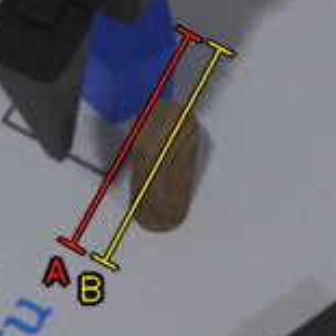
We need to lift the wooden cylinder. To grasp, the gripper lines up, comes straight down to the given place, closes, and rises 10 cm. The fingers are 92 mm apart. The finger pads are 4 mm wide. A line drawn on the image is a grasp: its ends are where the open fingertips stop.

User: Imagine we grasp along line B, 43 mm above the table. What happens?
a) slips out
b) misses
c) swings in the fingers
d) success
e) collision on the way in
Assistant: d
